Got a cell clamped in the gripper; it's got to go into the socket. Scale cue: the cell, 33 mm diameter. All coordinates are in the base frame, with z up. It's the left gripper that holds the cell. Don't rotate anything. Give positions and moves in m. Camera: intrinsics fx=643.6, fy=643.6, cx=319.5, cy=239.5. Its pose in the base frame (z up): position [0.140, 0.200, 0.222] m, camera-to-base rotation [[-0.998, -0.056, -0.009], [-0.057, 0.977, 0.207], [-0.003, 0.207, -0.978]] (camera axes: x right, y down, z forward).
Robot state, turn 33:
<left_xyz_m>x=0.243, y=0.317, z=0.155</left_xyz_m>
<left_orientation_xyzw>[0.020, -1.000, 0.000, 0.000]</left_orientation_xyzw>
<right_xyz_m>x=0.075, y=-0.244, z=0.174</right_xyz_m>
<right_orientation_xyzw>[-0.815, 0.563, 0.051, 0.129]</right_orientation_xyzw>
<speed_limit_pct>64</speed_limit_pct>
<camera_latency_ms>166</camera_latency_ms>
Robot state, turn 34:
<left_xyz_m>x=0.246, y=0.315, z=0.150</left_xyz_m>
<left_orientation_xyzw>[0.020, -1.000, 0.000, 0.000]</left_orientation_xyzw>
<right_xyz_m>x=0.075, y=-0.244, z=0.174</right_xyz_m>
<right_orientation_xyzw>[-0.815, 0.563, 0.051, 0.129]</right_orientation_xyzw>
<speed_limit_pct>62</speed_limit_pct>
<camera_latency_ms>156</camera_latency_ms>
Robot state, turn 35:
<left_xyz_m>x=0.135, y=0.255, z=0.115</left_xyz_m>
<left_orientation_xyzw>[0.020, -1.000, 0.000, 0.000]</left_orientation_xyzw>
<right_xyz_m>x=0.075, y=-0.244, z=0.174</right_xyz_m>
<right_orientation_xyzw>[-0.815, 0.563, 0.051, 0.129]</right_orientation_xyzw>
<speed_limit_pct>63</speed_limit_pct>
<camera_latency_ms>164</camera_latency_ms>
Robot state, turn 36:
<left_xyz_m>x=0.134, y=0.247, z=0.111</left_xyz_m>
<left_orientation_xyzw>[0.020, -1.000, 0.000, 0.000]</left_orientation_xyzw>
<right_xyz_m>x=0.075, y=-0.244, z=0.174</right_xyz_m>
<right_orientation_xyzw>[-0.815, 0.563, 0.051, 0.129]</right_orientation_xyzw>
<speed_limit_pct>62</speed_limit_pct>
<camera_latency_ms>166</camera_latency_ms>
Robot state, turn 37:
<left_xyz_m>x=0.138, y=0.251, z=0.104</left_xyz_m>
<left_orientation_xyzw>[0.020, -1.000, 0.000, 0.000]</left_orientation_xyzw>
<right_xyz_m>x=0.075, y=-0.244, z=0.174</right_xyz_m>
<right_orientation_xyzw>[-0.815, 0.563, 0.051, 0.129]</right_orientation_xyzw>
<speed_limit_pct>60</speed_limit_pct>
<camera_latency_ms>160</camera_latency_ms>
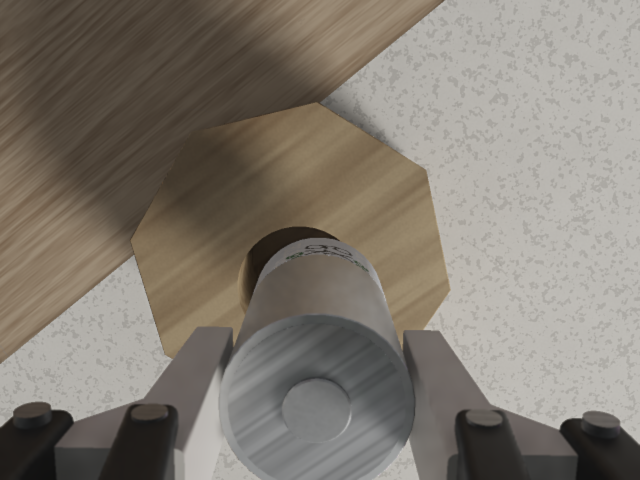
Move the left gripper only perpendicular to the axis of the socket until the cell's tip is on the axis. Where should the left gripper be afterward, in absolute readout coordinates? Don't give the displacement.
x=0.143, y=0.253, z=0.104
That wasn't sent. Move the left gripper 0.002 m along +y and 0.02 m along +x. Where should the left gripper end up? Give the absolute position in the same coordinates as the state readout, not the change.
x=0.158, y=0.253, z=0.104
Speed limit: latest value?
60%
